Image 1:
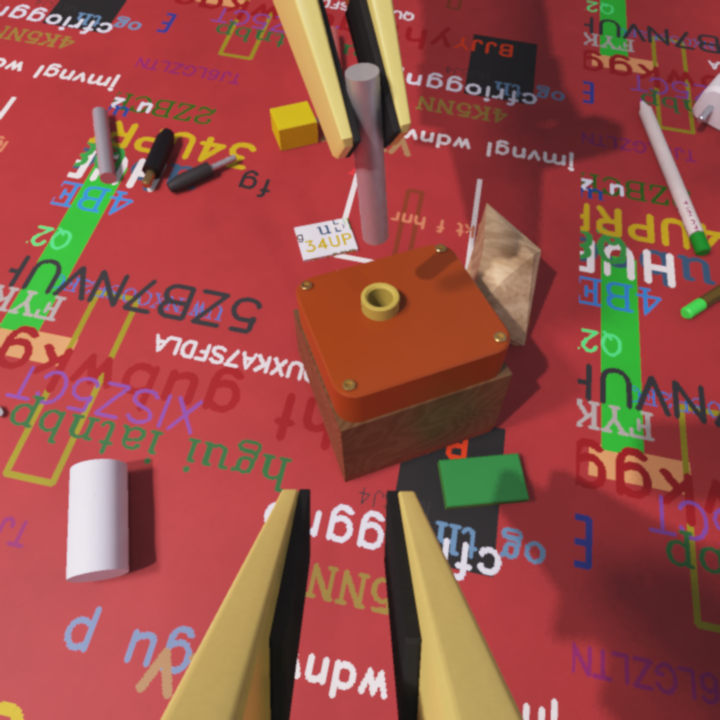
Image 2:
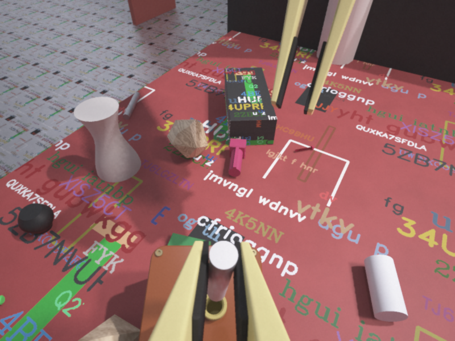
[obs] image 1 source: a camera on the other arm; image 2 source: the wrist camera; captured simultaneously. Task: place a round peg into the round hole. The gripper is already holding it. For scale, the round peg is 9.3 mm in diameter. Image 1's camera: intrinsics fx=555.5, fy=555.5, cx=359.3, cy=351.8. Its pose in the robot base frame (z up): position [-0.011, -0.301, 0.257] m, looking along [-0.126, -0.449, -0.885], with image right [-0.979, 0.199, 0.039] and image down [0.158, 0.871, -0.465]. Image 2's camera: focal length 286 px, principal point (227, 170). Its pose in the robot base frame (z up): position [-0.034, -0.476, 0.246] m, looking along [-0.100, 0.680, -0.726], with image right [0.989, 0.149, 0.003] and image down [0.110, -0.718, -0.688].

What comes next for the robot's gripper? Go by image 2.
Tilt the round peg's rear end 4° left, pivoting on its tip. Move the round peg 2.5 mm left and 1.1 mm down in the image. Then slide it straight in.
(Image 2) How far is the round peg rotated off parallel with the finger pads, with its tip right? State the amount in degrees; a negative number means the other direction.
-3
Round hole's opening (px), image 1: (380, 295)
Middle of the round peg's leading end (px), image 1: (375, 236)
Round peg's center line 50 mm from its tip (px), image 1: (364, 102)
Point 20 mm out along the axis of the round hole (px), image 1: (380, 259)
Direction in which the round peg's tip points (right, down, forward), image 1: [0.09, 0.58, 0.81]
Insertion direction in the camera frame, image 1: [0.02, 0.60, 0.80]
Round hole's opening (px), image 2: (213, 304)
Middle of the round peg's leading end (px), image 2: (216, 291)
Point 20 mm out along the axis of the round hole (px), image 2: (212, 298)
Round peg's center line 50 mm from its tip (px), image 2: (222, 262)
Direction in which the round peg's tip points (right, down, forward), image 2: [-0.07, 0.55, 0.83]
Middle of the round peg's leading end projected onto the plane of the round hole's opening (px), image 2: (218, 302)
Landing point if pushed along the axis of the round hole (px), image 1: (375, 299)
